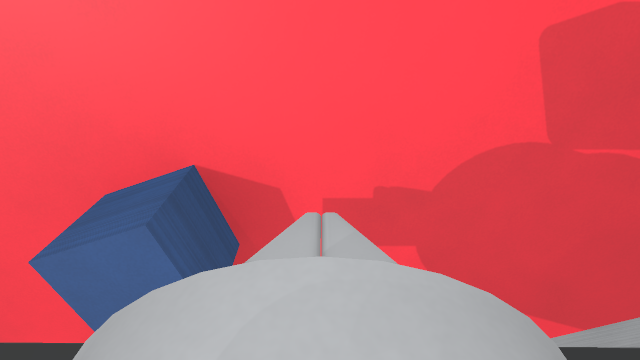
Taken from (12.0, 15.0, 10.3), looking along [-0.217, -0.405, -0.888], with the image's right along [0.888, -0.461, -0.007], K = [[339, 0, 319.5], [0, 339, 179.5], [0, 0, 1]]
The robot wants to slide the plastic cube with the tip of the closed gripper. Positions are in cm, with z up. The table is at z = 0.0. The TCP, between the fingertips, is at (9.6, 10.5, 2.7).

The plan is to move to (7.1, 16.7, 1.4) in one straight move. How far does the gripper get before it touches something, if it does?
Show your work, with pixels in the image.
Path of the gripper's tip: (321, 220) to (112, 40)
Height above the table: 2.7 cm to 1.4 cm
Nothing is in the way.
Answer: All the way
